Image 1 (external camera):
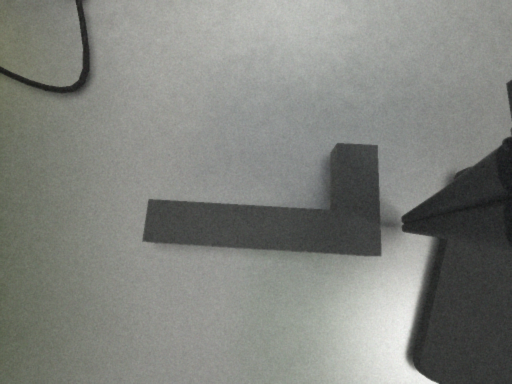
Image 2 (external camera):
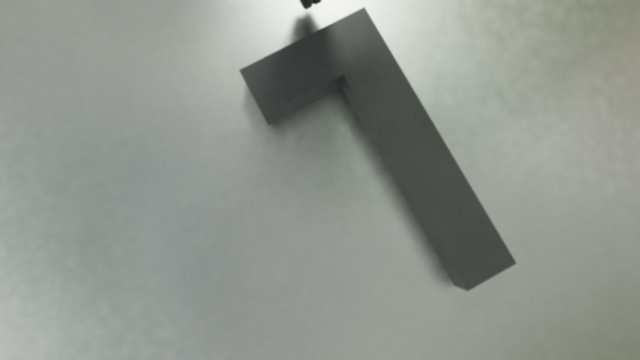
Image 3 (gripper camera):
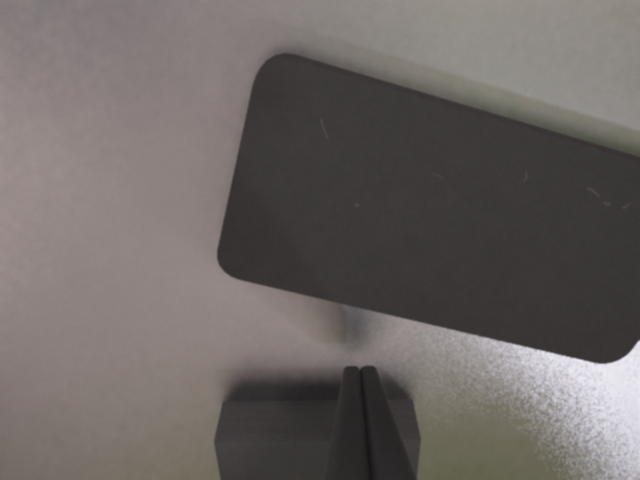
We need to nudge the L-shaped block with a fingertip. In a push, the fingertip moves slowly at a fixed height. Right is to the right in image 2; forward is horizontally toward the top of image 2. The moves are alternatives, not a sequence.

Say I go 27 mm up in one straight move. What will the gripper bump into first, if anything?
Nothing

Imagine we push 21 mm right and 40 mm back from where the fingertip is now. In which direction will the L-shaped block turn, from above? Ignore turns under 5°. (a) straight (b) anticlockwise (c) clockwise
a

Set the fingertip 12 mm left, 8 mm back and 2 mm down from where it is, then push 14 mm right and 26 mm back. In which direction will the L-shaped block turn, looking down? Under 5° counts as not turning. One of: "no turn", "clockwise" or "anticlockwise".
no turn

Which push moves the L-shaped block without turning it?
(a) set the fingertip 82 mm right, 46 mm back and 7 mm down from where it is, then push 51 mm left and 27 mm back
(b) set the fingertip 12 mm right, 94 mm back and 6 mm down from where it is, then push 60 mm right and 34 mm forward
(a)

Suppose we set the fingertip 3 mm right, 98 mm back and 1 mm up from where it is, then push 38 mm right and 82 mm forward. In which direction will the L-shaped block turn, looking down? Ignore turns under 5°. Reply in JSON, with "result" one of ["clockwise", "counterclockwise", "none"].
{"result": "clockwise"}

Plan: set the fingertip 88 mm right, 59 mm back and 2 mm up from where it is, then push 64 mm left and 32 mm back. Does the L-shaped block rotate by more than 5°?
Yes.

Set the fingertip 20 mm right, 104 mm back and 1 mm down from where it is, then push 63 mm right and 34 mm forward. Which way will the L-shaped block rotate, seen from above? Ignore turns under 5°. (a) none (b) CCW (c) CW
b

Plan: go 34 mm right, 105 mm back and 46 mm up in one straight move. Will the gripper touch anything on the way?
No

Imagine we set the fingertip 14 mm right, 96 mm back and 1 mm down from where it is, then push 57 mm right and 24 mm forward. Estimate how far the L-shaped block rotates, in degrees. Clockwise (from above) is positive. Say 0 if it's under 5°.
-22

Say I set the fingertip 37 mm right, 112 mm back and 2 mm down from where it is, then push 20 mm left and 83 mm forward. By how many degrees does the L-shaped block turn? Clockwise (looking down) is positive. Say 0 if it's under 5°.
8
